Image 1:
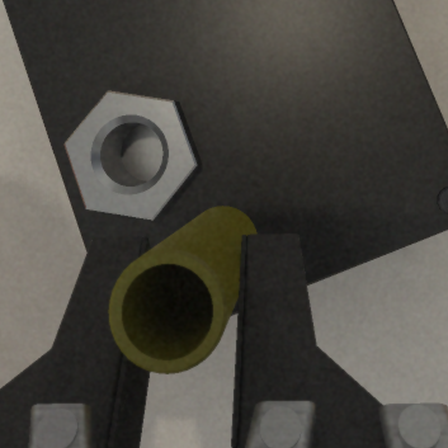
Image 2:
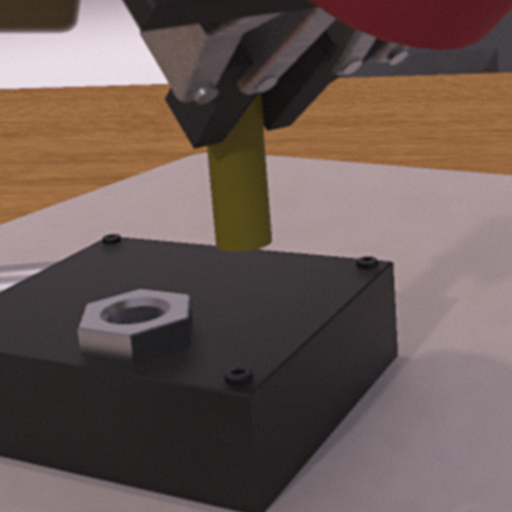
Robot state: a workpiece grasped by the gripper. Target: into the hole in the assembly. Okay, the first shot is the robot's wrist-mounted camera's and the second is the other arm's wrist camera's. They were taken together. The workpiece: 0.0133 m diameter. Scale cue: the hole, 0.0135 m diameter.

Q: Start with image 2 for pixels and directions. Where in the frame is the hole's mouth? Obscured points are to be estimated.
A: (135, 310)
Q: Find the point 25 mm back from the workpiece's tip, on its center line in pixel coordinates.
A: (235, 137)
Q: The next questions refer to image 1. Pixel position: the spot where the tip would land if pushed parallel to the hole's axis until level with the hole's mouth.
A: (231, 232)
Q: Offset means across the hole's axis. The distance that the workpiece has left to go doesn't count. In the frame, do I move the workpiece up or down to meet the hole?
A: up
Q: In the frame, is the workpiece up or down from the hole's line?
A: It's down from the line in the frame.
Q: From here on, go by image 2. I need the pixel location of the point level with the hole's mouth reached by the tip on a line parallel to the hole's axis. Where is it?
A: (249, 298)
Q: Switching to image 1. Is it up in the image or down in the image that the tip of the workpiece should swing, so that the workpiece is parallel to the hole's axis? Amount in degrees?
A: up, 1°
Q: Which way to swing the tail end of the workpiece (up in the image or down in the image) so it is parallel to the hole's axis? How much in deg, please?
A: down, 1°
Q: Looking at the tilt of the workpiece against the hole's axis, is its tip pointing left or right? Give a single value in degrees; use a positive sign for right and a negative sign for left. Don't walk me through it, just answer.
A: -1
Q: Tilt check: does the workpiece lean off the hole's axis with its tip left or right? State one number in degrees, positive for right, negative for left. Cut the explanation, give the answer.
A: -1
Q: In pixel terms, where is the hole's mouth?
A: (129, 154)
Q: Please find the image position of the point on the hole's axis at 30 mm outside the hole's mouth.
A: (85, 159)
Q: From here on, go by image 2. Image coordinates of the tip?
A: (244, 242)
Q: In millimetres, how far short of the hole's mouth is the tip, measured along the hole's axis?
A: 13.8 mm
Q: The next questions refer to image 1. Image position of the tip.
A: (222, 242)
